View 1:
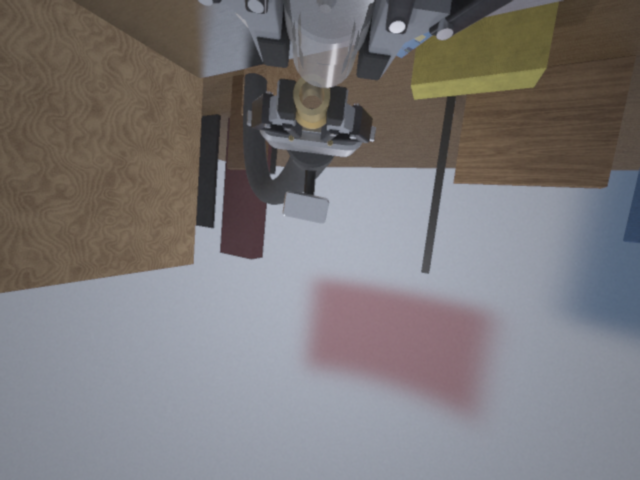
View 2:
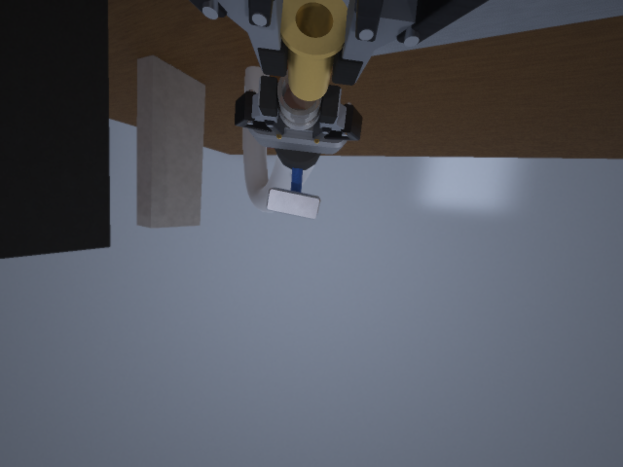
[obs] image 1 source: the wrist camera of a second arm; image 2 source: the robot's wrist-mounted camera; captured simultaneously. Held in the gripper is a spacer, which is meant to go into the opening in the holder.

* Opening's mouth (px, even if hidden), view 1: (323, 55)
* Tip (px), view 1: (311, 95)
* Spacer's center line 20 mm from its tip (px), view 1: (312, 102)
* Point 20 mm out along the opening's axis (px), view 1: (321, 80)
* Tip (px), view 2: (308, 81)
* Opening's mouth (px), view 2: (300, 91)
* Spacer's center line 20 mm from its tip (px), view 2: (311, 48)
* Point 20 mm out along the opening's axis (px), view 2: (300, 75)
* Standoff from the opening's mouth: 25.9 mm
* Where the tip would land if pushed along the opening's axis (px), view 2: (306, 101)
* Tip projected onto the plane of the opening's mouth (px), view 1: (312, 66)

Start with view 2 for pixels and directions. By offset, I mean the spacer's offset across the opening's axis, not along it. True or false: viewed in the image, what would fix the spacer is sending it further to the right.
False

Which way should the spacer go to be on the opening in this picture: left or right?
left

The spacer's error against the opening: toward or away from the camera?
Toward

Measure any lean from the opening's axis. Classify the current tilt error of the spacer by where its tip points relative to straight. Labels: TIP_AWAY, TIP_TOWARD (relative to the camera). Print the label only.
TIP_TOWARD
